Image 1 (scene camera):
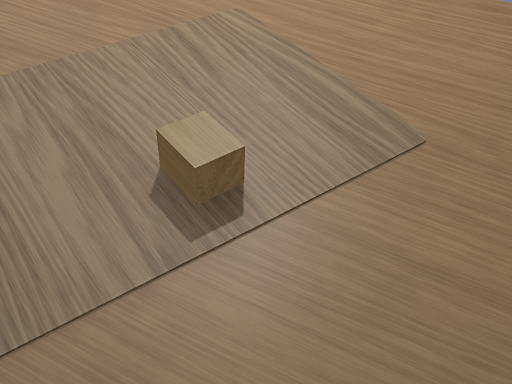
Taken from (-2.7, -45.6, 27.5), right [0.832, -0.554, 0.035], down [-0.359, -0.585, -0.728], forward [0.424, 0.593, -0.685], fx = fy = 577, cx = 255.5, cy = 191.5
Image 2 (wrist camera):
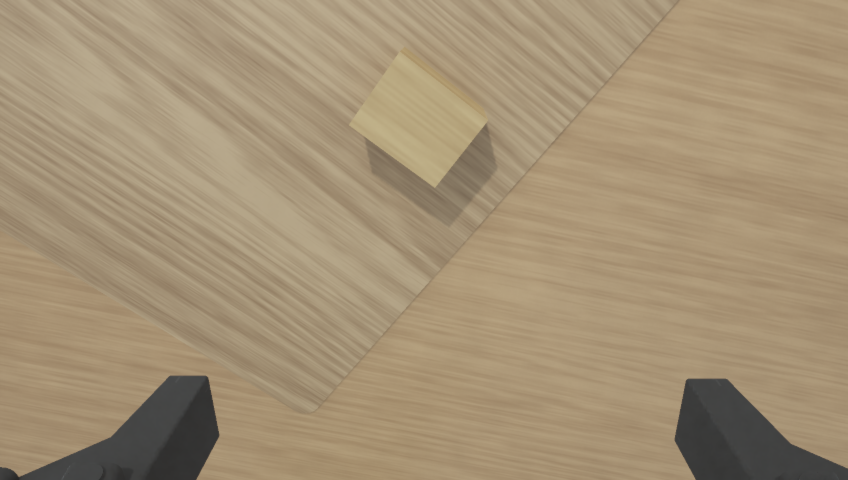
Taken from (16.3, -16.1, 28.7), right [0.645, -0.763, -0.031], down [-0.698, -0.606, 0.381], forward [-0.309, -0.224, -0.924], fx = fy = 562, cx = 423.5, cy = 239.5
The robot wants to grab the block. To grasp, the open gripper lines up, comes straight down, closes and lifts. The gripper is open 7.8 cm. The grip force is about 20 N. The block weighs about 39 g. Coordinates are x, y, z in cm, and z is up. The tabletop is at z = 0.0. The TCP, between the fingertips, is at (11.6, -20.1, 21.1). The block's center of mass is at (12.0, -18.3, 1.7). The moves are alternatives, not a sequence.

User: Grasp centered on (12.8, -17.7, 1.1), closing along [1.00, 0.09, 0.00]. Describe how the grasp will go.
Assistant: It's held firmly, and lifts cleanly.

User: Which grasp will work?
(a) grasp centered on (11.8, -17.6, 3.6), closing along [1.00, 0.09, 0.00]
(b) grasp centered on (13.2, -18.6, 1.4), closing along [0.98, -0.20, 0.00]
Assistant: (b)

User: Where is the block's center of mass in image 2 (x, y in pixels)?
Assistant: (419, 116)
